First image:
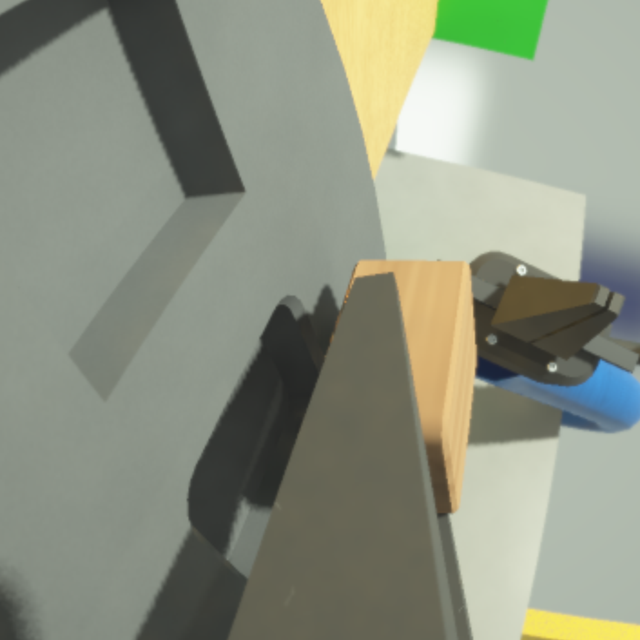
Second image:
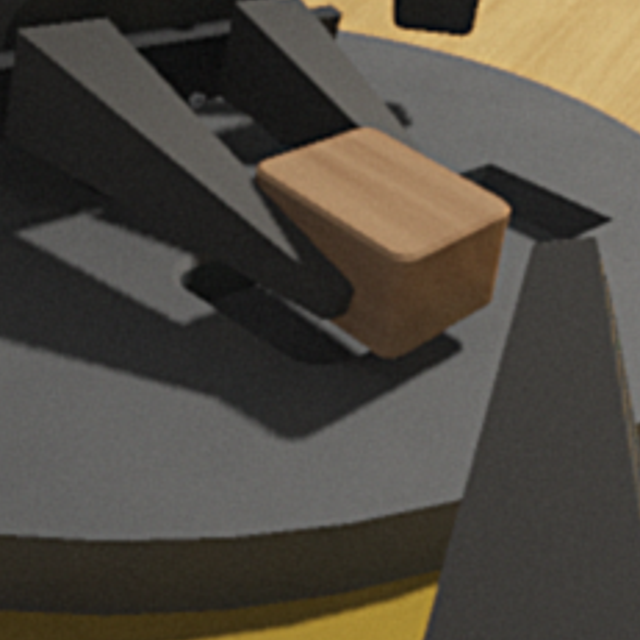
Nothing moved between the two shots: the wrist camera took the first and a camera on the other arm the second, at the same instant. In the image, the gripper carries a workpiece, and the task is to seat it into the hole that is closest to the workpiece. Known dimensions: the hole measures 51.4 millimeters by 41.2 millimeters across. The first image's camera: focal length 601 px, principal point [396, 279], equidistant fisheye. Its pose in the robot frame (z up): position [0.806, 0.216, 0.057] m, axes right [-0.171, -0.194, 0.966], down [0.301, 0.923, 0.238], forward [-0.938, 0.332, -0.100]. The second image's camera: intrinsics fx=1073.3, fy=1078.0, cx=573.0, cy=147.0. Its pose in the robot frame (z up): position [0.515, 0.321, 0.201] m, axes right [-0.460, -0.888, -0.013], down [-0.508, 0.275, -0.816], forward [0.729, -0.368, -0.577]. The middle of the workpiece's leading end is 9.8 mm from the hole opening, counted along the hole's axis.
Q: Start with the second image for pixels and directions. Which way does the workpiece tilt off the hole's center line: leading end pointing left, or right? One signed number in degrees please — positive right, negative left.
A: -1
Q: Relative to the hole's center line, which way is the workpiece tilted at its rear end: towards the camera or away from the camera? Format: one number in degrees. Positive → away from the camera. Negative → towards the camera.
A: -5
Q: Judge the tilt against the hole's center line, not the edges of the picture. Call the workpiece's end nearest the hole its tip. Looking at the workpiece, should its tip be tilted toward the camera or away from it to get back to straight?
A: toward
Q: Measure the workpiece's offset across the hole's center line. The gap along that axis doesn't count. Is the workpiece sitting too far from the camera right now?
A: No
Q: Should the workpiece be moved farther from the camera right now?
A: Yes
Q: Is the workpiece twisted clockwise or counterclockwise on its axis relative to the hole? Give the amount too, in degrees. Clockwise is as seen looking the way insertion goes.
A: counterclockwise, 1°
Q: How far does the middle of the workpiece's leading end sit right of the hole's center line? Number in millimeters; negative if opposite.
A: 13.5
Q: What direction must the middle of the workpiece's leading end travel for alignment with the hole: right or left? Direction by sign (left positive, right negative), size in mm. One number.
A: 13.5
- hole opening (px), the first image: [279, 448]
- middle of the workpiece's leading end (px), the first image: [350, 381]
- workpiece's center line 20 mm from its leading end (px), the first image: [441, 386]
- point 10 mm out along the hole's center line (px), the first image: [323, 455]
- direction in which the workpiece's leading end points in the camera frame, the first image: [-0.98, -0.01, 0.22]
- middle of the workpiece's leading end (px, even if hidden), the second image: [371, 282]
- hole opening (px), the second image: [310, 286]
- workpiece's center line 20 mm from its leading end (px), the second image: [382, 205]
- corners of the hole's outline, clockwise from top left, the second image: [166, 269], [305, 222], [451, 303], [317, 368]
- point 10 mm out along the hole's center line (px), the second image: [313, 248]
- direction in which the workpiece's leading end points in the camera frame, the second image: [-0.19, 0.88, 0.44]
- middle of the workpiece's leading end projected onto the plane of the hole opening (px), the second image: [367, 321]
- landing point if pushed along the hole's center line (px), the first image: [309, 378]
